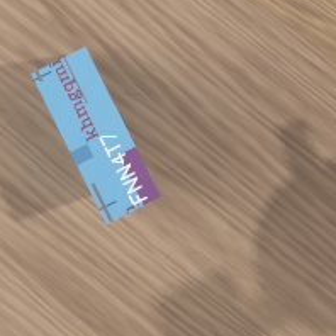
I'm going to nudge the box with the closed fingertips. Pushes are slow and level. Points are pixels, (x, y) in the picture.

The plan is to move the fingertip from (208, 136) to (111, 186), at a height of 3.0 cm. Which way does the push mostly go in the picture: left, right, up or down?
left

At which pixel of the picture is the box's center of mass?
(92, 128)

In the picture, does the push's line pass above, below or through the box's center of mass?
Below it

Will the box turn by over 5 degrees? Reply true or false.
true
